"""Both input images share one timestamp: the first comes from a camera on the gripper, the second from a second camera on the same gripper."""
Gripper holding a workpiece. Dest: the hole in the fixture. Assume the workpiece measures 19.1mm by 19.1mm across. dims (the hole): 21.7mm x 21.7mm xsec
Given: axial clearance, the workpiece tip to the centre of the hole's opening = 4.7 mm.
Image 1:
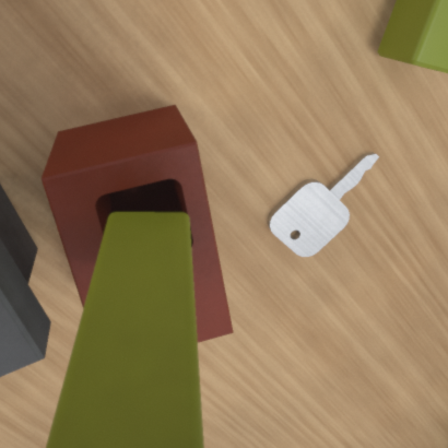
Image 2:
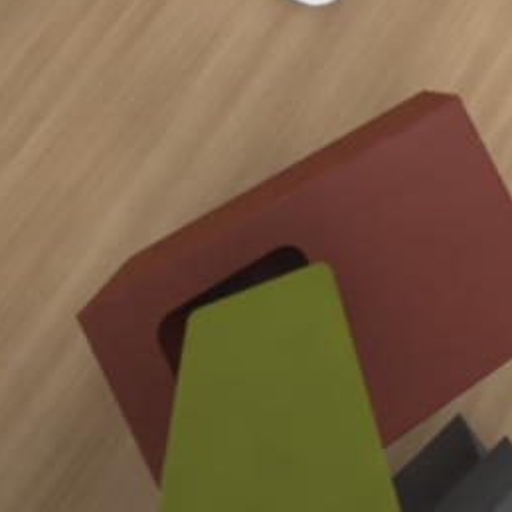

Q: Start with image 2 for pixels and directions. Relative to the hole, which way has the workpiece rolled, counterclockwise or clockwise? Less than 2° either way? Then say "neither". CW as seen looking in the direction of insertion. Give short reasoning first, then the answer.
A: Across its tip, its midline runs from x=212, y=376 to x=337, y=324
Matched to the hole, that would run from x=217, y=388 to x=333, y=314
So it's rolled about 11° clockwise
Answer: clockwise
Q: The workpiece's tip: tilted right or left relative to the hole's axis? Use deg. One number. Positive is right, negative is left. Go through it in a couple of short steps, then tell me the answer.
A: Tip at x=276, y=350
30 mm back along its center line: x=288, y=495
If it were straight, that would be at x=268, y=455
The difference has a component of 24.7 px right
At about 10.54 px/mm, that's 24.7 / 10.54 = 2.3 mm
Its rear end leans asin(2.3 / 30) = 4° that way, so its tip points left
Answer: -4
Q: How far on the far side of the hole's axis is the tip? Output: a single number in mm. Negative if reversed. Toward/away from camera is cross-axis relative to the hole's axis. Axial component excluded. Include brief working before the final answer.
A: Image 2: tip at x=276, y=350, hole at x=259, y=349
Image 1: tip at x=149, y=244, hole at x=145, y=224
Let g be the gap along the axis, d the offset away from image 2's camera, and s the offset to the right in image 2
s ≈ 2.3 mm
In image 2 it looks 0.0 mm out along the axis: 0.3 g + 0.95 d - 0.03 s = 0.0
In image 1 it looks 4.7 mm out along the axis: 0.51 g - 0.41 d + 0.76 s = 4.7
Solving: g = 4.7 mm, d = -1.4 mm
Answer: -1.4
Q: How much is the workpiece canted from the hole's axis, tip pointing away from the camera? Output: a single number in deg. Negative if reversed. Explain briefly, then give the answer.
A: If it were straight, the workpiece would be seen about 17° from end-on
It's seen about 25° from end-on
Its rear end leans 25 - 17 = 8° away from the camera, so its tip points towards the camera
Answer: -8
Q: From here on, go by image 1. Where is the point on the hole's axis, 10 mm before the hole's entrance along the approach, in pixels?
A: x=149, y=247
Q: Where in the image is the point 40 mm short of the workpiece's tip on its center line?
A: x=135, y=398
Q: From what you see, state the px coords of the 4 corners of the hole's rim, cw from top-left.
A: x=92, y=197, x=179, y=175, x=195, y=250, x=113, y=271
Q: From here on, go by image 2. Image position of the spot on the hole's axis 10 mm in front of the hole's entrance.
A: x=255, y=376
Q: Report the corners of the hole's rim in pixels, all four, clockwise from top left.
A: x=148, y=323, x=296, y=236, x=365, y=374, x=220, y=471
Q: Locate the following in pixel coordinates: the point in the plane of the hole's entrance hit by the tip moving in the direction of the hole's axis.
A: x=277, y=338
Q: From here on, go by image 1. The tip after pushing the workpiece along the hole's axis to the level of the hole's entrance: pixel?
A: x=148, y=233
